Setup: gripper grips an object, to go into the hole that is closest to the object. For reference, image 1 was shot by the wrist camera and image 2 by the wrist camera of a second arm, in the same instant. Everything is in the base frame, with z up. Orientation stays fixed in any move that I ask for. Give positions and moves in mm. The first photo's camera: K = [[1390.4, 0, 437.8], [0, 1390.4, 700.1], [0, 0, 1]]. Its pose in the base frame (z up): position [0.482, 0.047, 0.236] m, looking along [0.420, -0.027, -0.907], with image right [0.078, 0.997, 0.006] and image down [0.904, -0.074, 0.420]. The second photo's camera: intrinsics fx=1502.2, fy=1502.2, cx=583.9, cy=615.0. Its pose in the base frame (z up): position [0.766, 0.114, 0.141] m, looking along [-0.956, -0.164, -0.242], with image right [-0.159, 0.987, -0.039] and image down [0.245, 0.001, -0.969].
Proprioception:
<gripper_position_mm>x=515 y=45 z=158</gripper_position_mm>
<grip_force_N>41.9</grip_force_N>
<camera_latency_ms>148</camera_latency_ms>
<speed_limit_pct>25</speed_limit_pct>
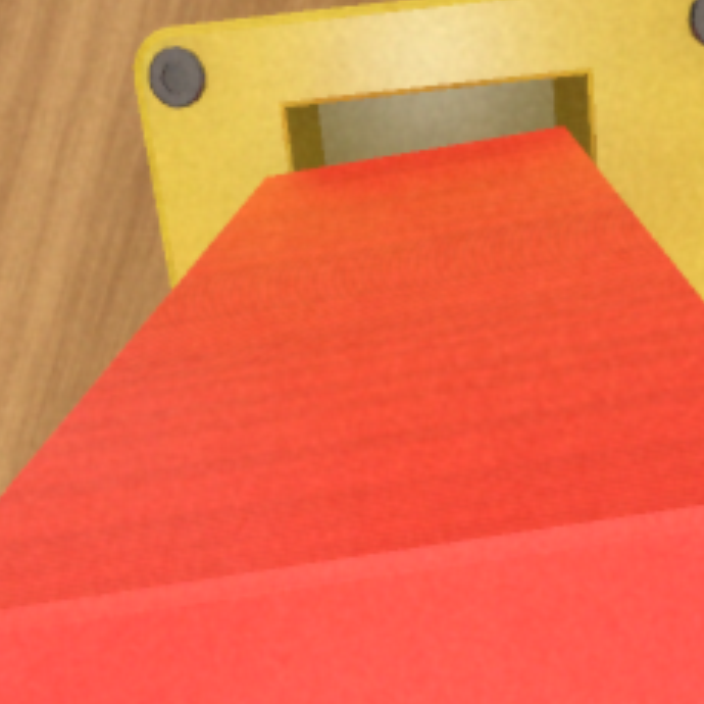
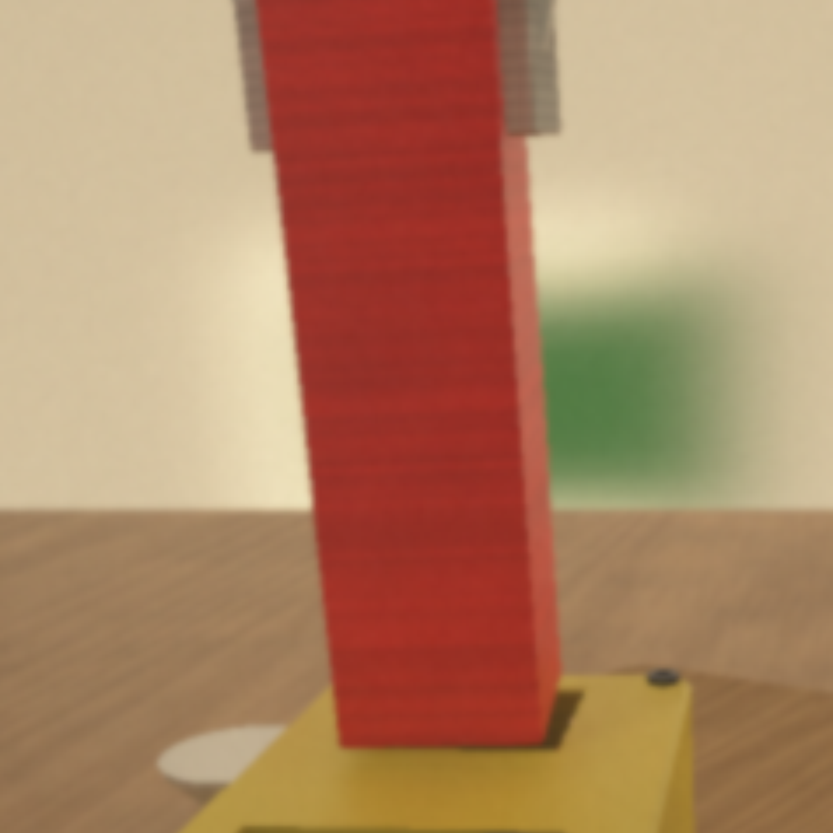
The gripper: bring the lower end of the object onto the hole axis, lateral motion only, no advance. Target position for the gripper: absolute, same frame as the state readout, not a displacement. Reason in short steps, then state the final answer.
Now at x=515 y=45 z=158
Move by x=-6 y=2 z=0
x: 515 - 6 = 509
y: 45 + 2 = 47
z: 158 + 0 = 158
=> x=509 y=47 z=158

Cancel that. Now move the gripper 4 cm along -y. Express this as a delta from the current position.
x=0 y=-40 z=0
